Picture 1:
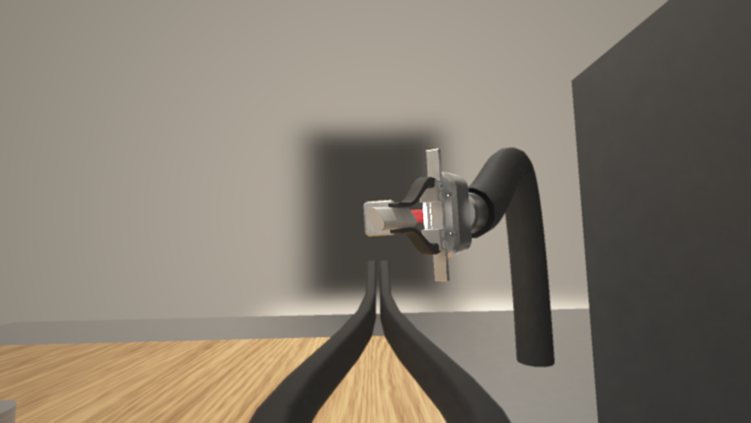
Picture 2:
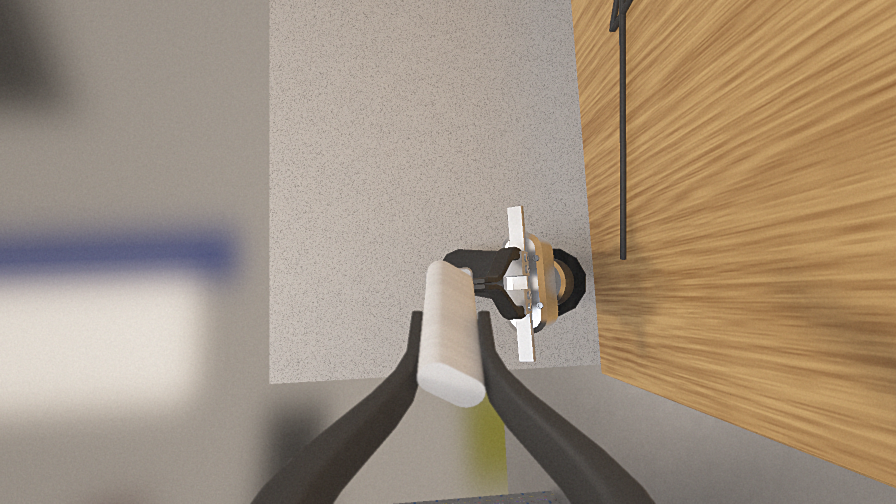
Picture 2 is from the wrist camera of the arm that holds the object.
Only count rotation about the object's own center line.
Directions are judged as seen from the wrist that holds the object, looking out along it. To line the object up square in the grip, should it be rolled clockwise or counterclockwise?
counterclockwise
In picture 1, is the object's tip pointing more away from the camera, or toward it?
toward
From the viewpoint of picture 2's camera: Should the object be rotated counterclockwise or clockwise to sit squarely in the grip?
counterclockwise
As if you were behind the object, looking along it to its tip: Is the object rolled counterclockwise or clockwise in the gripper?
clockwise
